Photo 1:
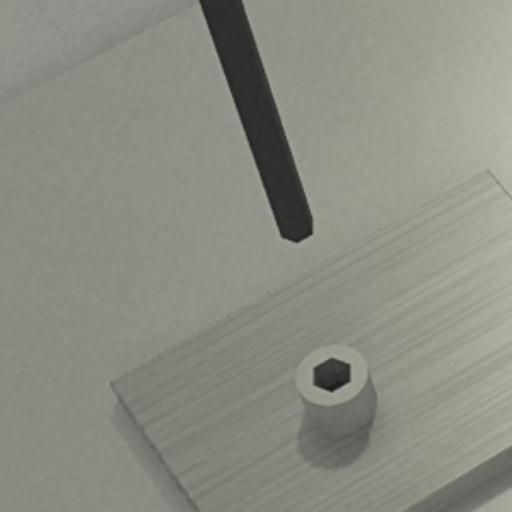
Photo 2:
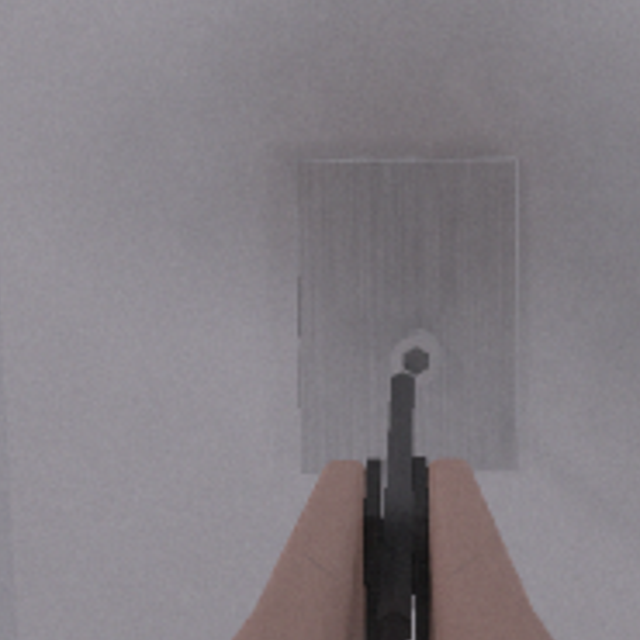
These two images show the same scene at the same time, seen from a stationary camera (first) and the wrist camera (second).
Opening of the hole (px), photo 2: [415, 361]
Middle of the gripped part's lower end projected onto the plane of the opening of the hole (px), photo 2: [402, 348]
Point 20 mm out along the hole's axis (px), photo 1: [283, 234]
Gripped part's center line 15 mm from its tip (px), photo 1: [256, 107]
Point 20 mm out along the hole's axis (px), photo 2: [417, 402]
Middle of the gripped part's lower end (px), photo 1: [297, 230]
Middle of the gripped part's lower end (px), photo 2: [402, 383]
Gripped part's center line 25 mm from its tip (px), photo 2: [400, 443]
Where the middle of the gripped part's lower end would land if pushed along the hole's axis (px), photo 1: [338, 353]
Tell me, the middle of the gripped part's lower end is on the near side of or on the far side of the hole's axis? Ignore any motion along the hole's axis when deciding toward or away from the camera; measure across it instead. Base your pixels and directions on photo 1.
Far side
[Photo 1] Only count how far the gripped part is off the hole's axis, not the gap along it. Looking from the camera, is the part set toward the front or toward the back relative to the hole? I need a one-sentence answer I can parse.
It is set toward the back.
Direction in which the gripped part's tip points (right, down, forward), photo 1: [0.05, 0.51, 0.86]
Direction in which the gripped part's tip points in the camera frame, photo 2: [0.00, -0.17, 0.99]
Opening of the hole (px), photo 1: [331, 374]
